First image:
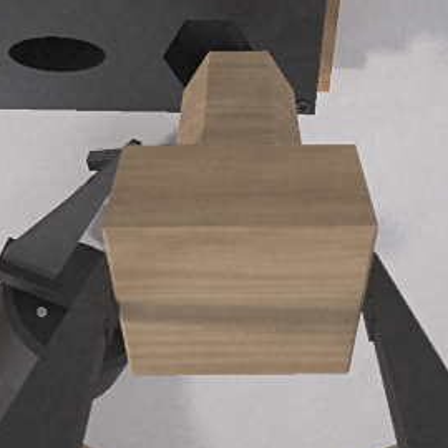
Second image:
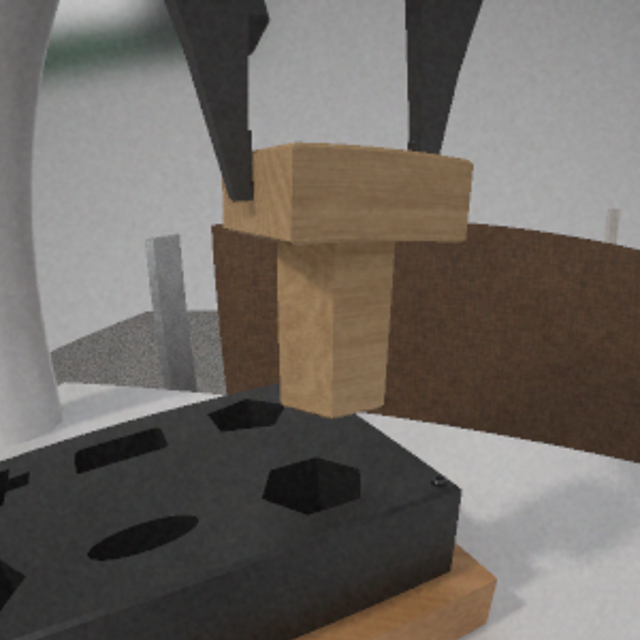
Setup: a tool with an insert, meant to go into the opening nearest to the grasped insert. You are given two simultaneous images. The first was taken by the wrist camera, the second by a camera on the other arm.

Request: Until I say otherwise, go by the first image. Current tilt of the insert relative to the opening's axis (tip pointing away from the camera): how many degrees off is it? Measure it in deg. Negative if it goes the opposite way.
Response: -4
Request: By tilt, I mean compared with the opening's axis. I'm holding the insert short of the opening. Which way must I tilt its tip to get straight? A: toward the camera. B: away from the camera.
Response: B
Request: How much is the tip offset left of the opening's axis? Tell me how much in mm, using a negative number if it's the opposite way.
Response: -10.3
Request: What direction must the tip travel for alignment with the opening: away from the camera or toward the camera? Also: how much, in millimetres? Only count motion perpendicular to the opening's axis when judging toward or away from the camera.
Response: Away, 4.4 mm
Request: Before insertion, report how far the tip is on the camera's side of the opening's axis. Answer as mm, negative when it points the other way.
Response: 4.4
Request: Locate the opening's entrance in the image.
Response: (210, 57)
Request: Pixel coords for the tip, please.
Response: (238, 88)
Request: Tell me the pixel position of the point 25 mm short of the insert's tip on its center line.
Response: (239, 142)
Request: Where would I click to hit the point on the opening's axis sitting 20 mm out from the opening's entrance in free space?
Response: (207, 87)
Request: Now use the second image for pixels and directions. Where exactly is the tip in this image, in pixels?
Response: (332, 395)
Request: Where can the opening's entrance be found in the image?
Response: (312, 483)
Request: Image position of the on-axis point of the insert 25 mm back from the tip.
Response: (334, 318)
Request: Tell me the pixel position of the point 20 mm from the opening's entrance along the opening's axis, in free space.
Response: (309, 427)
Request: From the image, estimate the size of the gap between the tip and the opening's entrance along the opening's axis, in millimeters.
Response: 26.9 mm
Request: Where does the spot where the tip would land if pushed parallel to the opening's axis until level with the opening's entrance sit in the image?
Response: (335, 469)
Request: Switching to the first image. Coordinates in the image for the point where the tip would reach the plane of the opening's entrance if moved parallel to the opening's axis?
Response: (238, 48)
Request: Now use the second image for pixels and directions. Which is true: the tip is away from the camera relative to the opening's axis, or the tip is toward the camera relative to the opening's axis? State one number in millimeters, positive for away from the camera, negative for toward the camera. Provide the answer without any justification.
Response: 8.2
